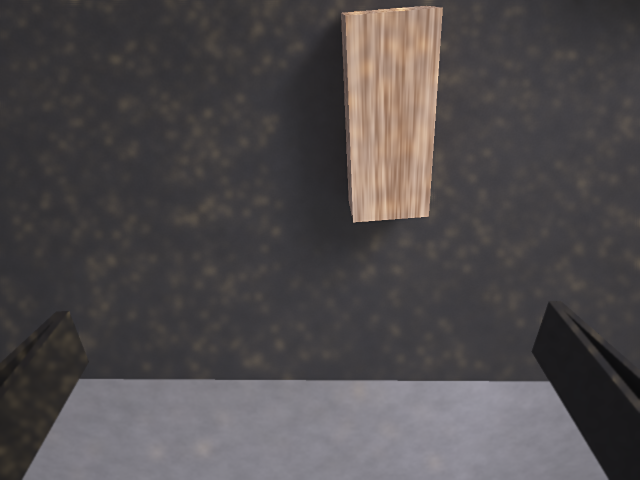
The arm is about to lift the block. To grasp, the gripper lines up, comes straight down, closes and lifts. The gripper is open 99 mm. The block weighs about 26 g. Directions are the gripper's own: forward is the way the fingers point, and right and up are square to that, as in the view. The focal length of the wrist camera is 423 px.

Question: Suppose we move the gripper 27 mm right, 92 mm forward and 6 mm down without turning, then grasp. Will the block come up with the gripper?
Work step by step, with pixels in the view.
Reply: Open fingertips: (255, 187) and (495, 184)
Their height above the table: 6 mm
Way in: clear.
The fingers overlap it by 14 mm from their tips.
Width at the pads: 29 mm
Once gripped, the pads press on it head-on.
Weight: about 26 g
Center of mass: (387, 120), 28 mm horizontally from the middle of where it's gripped
The pads can hold that.
Answer: Yes.

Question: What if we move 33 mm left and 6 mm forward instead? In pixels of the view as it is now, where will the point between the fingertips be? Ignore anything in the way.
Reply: (166, 316)

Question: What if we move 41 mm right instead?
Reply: (500, 328)

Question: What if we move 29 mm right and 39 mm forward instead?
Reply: (408, 238)
